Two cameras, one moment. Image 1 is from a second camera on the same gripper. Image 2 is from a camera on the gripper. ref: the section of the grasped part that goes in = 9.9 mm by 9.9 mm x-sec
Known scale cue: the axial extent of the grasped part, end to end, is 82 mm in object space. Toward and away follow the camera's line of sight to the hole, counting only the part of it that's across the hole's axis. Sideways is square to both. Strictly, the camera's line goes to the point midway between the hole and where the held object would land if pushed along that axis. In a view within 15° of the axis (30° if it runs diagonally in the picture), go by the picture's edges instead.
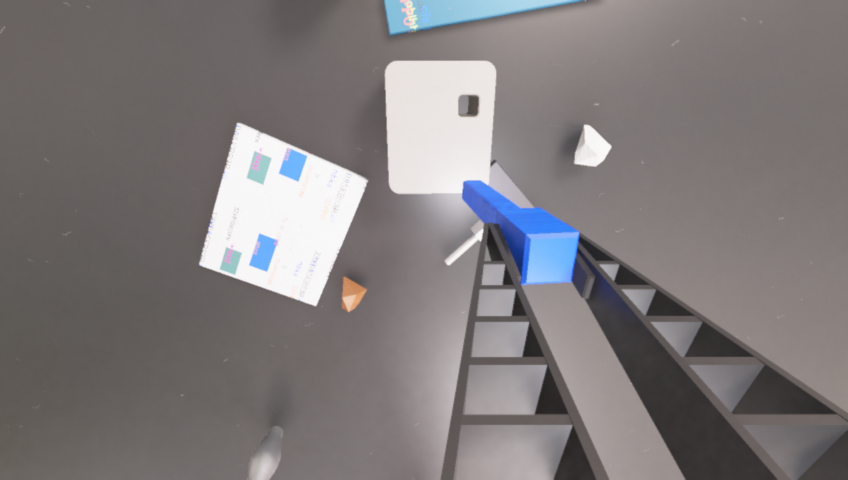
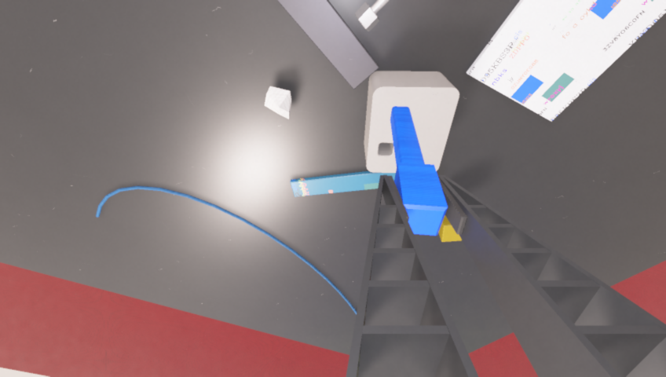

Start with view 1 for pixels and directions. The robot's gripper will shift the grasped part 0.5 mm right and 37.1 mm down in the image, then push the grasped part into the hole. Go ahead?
No. That move goes the wrong way. Swing the grasped part's rear end 4 degrees left and 2 degrees down in the image, pivoting on its tip. Shift the grasped part 0.5 mm right and 37.1 mm up in the image. Then slide it straight in.
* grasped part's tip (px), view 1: (472, 190)
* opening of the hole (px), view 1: (468, 105)
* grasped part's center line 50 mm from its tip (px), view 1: (508, 222)
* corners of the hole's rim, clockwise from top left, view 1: (458, 94), (479, 94), (478, 116), (457, 117)
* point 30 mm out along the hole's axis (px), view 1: (480, 107)
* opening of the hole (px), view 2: (385, 149)
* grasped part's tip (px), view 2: (399, 114)
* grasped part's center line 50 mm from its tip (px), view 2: (410, 166)
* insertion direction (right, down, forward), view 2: [0.04, -0.60, 0.80]
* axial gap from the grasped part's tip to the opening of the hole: 24.2 mm
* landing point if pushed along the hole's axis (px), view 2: (393, 99)
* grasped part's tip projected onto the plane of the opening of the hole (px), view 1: (464, 179)
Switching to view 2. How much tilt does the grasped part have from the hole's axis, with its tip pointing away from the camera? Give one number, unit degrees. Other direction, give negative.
-1
